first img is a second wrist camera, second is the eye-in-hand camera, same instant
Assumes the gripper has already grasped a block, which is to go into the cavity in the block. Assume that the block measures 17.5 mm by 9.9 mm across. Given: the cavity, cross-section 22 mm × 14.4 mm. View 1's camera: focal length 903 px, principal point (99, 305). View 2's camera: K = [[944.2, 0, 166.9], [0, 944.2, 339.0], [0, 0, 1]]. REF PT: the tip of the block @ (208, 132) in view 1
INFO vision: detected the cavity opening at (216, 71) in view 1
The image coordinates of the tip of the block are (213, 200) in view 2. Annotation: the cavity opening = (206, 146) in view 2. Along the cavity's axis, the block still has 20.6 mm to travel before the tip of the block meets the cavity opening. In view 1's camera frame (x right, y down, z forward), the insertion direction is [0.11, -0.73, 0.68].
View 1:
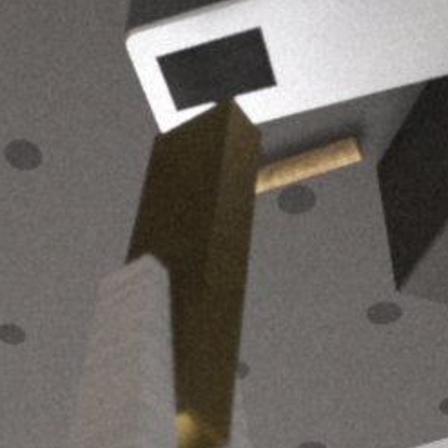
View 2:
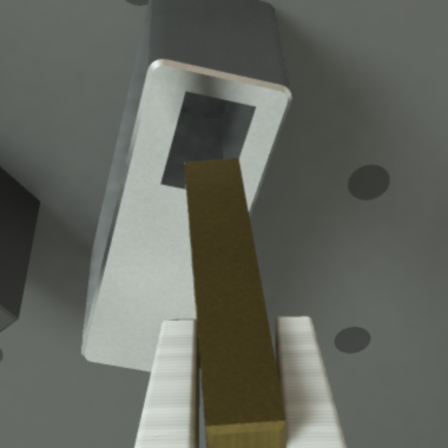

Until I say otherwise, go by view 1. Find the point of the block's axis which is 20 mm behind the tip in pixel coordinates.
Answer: (196, 202)

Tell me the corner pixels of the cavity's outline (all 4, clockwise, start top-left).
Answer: (153, 56), (260, 25), (278, 86), (175, 113)

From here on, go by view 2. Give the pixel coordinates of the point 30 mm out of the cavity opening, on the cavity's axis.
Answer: (211, 233)

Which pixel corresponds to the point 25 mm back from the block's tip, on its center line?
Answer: (222, 276)

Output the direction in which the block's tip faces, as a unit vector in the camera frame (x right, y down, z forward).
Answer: [-0.03, -0.62, 0.78]

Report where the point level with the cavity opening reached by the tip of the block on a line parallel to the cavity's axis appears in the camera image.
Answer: (210, 142)

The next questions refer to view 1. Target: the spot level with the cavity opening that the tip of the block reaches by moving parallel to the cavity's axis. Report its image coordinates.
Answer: (210, 71)

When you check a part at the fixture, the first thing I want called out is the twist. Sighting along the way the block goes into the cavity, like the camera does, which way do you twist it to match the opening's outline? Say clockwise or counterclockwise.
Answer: clockwise

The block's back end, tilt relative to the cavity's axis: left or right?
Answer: left

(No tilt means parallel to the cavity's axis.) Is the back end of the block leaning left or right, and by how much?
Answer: Left, 4°

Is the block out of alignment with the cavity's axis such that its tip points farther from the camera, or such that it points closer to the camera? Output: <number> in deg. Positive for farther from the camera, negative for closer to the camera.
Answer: -1

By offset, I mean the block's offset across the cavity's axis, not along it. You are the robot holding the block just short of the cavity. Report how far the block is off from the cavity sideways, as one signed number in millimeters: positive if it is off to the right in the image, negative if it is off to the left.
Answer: -1.2 mm

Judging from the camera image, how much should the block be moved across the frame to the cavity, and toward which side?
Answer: 1.2 mm toward the right
